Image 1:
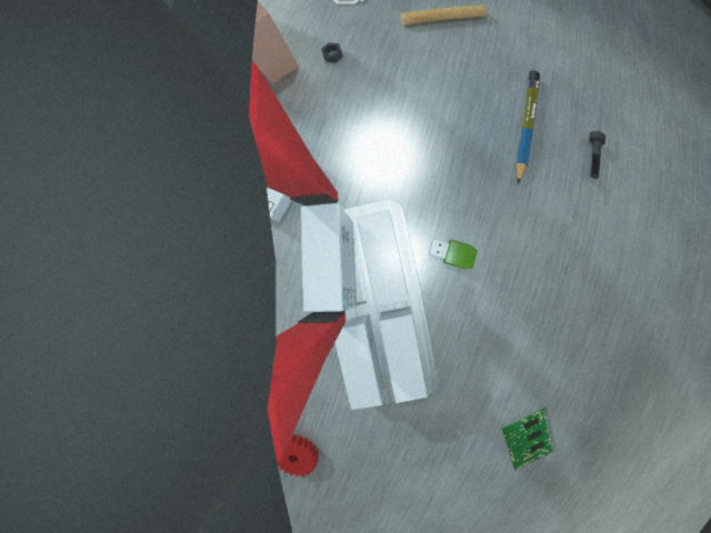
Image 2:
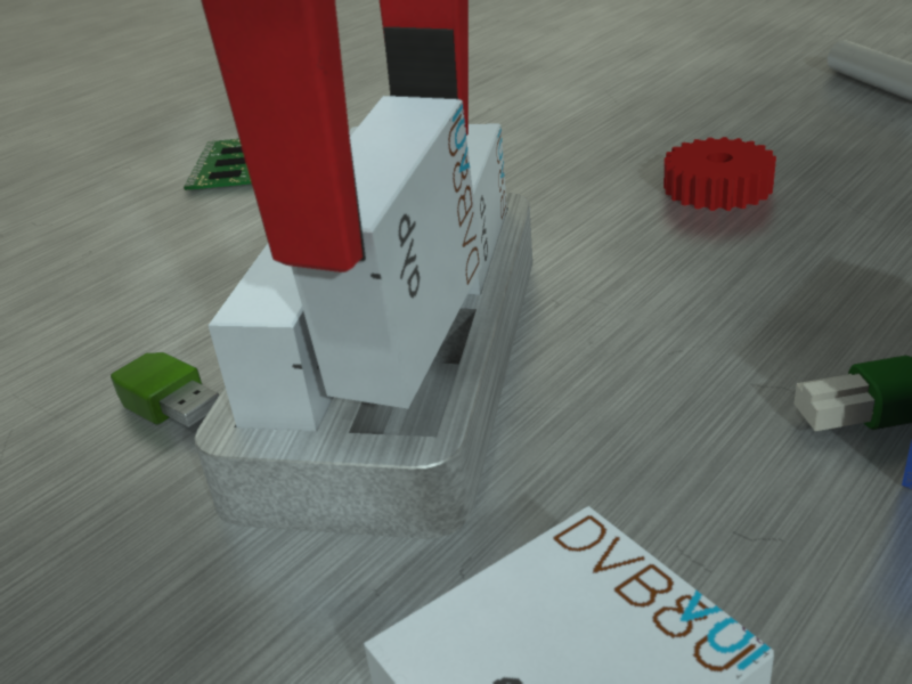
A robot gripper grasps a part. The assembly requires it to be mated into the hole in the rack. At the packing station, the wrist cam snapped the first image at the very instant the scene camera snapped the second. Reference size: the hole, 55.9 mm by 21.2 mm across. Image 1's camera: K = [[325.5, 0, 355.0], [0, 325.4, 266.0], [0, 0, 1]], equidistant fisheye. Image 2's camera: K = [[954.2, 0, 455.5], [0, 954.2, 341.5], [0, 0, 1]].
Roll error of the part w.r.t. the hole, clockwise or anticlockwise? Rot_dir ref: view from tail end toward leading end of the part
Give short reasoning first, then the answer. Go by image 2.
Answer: Across its leading end, its midline runs from [374, 323] to [446, 332]
Matched to the hole, that would run from [373, 327] to [447, 329]
So it's rolled about 9° clockwise
Answer: Clockwise
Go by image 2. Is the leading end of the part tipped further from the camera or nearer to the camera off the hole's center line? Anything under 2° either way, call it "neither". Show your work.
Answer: If it were straight, the part would be seen about 58° from end-on
It's seen about 51° from end-on
Its tail end leans 58 - 51 = 7° nearer to the camera, so its leading end points further from the camera
Answer: Further
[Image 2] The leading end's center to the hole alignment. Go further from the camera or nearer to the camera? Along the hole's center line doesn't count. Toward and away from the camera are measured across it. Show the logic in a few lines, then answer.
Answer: Leading end at [410, 328], hole at [418, 365]
Gap along the axis ≈ 12.4 mm
Pushed straight in, it lands at [415, 368]
Its miss has a component of 2.8 px nearer to the camera
Scale that way ≈ 2.22 px/mm
Offset = 2.8 / 2.22 = 1.3 mm
Answer: Further
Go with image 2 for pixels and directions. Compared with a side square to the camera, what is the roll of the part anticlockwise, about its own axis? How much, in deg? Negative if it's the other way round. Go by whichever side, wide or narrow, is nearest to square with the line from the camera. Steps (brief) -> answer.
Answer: Across its leading end, its midline runs from [374, 323] to [446, 332]
Square to the camera, that would run from [372, 335] to [448, 321]
So it's rolled about 28° clockwise
Answer: -28
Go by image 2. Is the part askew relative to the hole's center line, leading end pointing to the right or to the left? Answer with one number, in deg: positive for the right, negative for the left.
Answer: 2
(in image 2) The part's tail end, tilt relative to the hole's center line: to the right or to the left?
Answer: Left
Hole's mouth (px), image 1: [343, 266]
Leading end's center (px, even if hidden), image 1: [339, 265]
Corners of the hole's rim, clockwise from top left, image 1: [319, 230], [349, 223], [366, 303], [337, 309]
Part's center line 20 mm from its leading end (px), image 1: [333, 262]
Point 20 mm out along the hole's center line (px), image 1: [337, 267]
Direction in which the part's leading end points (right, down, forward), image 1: [0.15, 0.08, 0.99]
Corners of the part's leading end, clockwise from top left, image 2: [412, 261], [479, 268], [407, 408], [330, 396]
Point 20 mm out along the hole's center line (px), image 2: [408, 298]
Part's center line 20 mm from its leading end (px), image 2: [397, 262]
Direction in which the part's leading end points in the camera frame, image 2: [0.11, 0.76, 0.64]
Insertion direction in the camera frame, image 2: [0.09, 0.83, 0.55]
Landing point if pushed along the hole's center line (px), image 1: [343, 264]
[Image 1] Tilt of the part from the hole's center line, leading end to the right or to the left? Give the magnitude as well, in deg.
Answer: Right, 1°
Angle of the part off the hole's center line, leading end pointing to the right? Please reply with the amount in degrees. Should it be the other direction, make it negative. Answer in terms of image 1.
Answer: 1
